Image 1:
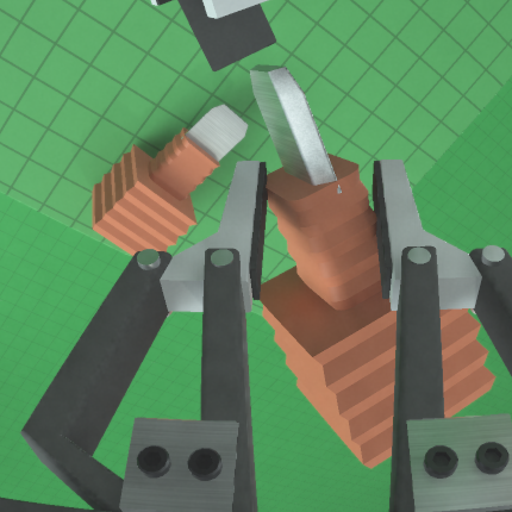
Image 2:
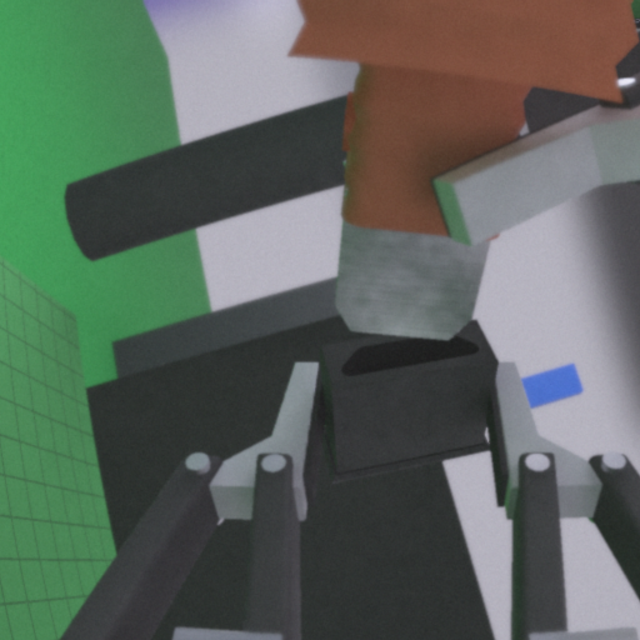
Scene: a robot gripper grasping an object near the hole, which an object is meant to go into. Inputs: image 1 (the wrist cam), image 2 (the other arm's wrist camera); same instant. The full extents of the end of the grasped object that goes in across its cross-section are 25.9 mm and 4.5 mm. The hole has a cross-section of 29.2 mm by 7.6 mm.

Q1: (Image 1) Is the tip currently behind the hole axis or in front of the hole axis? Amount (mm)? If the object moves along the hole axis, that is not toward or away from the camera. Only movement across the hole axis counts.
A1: 2.9 mm behind
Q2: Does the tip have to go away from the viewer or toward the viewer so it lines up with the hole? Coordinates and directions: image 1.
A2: Toward
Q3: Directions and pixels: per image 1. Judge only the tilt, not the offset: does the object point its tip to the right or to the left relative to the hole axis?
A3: Right
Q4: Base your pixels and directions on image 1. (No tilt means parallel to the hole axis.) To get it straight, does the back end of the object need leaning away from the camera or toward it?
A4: Away from the camera
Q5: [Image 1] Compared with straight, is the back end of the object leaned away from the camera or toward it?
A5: Toward the camera
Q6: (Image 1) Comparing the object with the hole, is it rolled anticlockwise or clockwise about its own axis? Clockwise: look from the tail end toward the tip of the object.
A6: Clockwise
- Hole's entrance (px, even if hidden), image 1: (237, 39)
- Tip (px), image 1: (264, 68)
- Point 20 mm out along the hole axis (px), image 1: (275, 118)
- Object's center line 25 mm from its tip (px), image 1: (303, 167)
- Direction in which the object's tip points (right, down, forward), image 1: [-0.34, -0.89, -0.31]
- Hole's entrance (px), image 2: (408, 352)
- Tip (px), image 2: (400, 330)
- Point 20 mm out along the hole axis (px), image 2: (412, 275)
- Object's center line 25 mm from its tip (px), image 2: (418, 215)
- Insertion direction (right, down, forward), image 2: [-0.02, 0.70, 0.71]
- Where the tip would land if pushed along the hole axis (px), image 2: (398, 363)
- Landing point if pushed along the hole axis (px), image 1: (247, 31)
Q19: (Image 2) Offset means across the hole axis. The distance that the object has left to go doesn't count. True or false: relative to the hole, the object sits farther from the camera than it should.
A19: False
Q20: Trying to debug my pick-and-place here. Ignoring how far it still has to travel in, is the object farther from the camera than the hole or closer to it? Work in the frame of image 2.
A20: Closer
